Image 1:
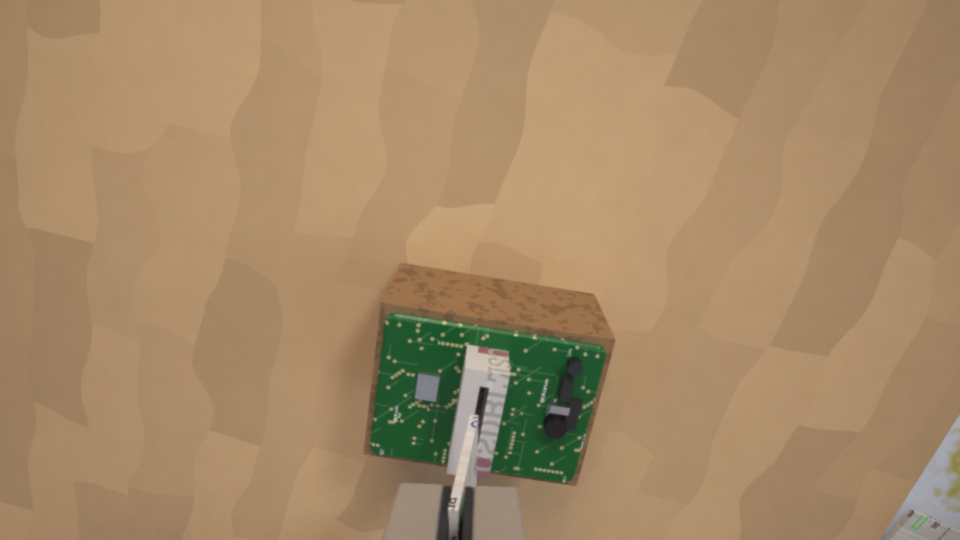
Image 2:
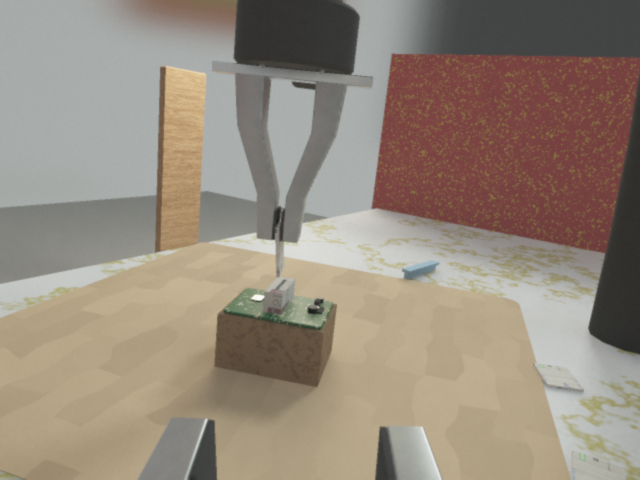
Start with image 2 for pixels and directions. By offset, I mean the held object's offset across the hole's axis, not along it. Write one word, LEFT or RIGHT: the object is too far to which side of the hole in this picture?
LEFT
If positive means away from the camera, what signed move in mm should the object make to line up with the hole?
+1.7 mm
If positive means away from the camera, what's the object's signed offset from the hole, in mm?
-1.7 mm
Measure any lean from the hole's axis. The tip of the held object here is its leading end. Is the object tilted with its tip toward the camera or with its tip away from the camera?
It's tilted 1.6° with its tip away from the camera.
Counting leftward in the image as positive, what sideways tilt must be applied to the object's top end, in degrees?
-6.1°
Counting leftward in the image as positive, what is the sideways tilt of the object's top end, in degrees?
6.1°
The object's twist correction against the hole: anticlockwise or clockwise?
The twist correction is clockwise.
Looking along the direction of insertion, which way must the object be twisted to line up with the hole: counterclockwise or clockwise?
clockwise
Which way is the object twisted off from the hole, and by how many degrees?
Counterclockwise, 7.6°
